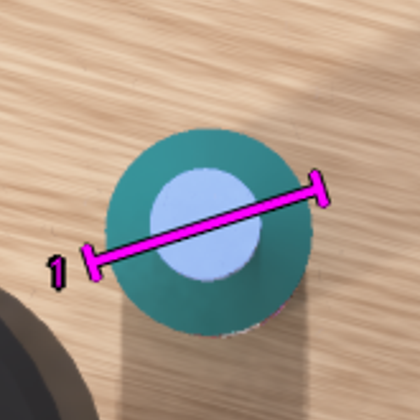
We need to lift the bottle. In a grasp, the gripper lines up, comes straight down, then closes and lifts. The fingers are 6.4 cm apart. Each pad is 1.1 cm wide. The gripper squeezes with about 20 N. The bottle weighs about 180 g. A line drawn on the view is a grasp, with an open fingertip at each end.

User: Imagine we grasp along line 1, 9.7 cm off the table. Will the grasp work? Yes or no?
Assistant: Yes
